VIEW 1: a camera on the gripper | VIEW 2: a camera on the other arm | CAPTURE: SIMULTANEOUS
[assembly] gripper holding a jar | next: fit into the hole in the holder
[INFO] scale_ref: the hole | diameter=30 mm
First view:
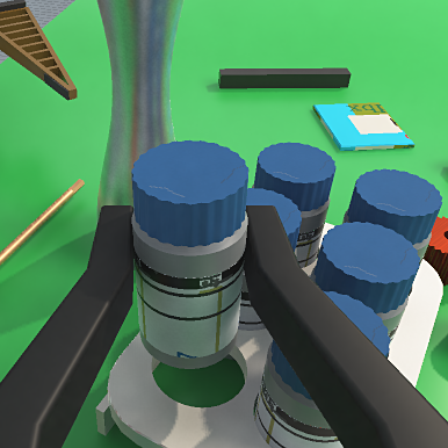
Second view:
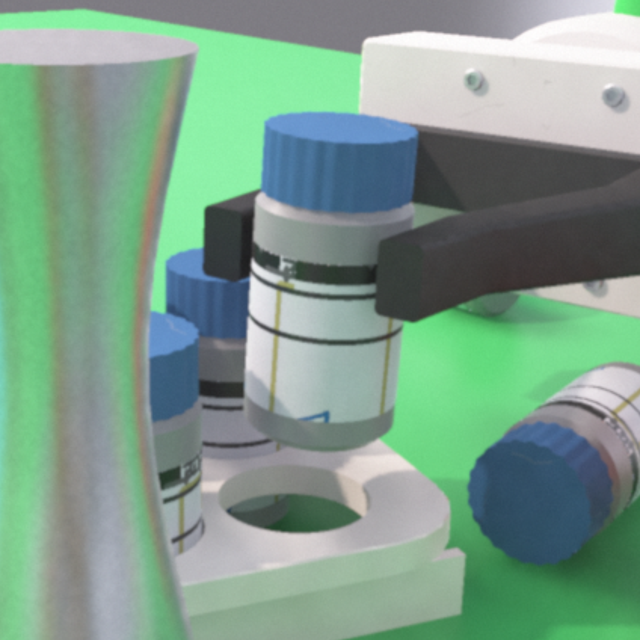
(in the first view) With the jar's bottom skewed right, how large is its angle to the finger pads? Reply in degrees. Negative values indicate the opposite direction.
2
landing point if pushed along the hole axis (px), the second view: (314, 501)
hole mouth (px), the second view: (294, 497)
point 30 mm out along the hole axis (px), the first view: (205, 299)
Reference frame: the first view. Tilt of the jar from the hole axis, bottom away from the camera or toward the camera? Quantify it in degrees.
0 deg
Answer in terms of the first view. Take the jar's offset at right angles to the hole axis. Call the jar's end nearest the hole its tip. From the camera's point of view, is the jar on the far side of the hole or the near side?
The near side
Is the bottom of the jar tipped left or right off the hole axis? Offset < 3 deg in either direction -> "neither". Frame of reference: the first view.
neither
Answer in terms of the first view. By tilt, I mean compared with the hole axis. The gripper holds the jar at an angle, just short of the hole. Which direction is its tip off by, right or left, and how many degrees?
Right, 2 degrees
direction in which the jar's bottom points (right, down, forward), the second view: [-0.05, 0.94, 0.33]
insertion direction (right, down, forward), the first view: [0.00, 0.78, 0.63]
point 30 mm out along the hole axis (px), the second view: (299, 352)
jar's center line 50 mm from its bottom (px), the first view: (189, 195)
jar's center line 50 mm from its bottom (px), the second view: (337, 166)
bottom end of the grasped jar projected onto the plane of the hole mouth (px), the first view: (185, 368)
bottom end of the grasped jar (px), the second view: (317, 423)
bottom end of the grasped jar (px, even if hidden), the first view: (188, 333)
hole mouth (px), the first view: (199, 366)
